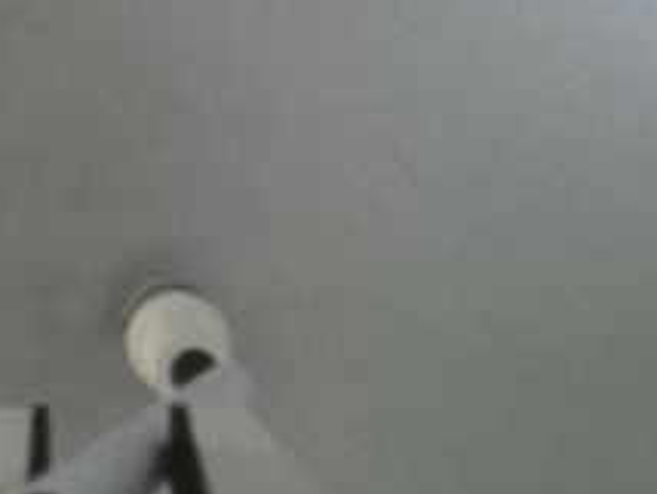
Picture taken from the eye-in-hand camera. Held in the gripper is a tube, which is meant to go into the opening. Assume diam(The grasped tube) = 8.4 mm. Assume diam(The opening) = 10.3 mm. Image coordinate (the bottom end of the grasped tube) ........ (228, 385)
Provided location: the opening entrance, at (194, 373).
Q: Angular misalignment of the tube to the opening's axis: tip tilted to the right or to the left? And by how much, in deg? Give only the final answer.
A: Right, 15 degrees
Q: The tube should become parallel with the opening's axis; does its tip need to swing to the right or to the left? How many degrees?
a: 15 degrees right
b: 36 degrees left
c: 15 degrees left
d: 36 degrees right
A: c
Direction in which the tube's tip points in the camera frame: [0.25, 0.05, 0.97]
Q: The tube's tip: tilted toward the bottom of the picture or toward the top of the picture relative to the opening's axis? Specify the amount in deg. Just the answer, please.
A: Down, 5 degrees
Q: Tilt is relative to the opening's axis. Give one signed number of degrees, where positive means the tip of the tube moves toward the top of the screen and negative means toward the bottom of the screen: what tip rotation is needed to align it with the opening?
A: 5
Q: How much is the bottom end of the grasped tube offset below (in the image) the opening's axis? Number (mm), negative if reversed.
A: -2.6
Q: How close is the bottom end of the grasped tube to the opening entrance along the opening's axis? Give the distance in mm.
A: Can't tell exactly when looking along the axis: about 13 to 39 mm. A side view would help.
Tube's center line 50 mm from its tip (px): (184, 420)
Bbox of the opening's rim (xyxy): [169, 348, 219, 398]
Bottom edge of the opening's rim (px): (194, 398)
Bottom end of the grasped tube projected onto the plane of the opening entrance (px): (212, 360)
